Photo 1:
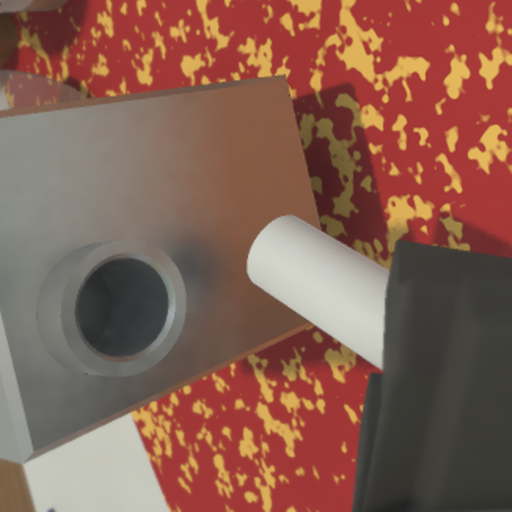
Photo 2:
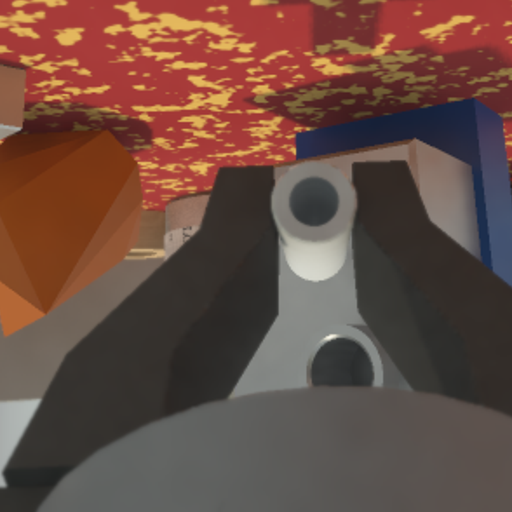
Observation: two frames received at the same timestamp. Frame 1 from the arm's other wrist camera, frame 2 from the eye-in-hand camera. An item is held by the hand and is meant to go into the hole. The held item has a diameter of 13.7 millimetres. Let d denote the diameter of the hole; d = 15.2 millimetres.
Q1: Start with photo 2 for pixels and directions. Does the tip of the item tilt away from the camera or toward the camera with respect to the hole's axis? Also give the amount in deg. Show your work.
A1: Tip at (315, 249)
50 mm back along its center line: (314, 206)
If it were straight, that would be at (169, 224)
The difference has a component of 120.2 px toward the camera
At about 4.89 px/mm, that's 120.2 / 4.89 = 24.6 mm
Its rear end leans asin(24.6 / 50) = 29° that way, so its tip points away from the camera
=> Away, 29 deg

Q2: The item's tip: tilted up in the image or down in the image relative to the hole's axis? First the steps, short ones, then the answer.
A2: Tip at (315, 249)
50 mm back along its center line: (314, 206)
If it were straight, that would be at (169, 224)
The difference has a component of 21.1 px up in the image
At about 5.99 px/mm, that's 21.1 / 5.99 = 3.5 mm
Its rear end leans asin(3.5 / 50) = 4° that way, so its tip points down in the image
=> Down

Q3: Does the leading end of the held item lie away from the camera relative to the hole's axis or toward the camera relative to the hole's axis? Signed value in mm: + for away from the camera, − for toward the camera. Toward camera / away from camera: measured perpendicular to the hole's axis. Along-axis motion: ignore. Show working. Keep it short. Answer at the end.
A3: Photo 2: tip at (315, 249), hole at (339, 374)
Photo 1: tip at (277, 250), hole at (127, 306)
Let g be the gap along the axis, d the offset away from photo 2's camera, and s the offset downward in photo 2
s ≈ -26.2 mm
In photo 2 it looks 3.1 mm out along the axis: 0.48 g + 0.87 d + 0.13 s = 3.1
In photo 1 it looks 24.7 mm out along the axis: 0.47 g - 0.15 d - 0.87 s = 24.7
Solving: g = 5.5 mm, d = 4.5 mm
=> 4.5

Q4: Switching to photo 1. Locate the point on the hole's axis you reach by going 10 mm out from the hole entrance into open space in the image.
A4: (161, 305)

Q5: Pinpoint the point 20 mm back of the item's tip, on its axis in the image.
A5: (359, 302)

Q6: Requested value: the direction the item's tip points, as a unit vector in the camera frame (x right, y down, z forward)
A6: [-0.76, -0.34, 0.55]

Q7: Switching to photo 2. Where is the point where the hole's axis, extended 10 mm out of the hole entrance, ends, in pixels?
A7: (316, 376)

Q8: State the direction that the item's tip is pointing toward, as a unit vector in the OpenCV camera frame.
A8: [0.00, 0.32, 0.95]

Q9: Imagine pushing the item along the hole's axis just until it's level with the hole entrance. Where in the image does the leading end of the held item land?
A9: (328, 251)

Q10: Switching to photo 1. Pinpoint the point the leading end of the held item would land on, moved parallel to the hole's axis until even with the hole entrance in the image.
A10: (257, 252)
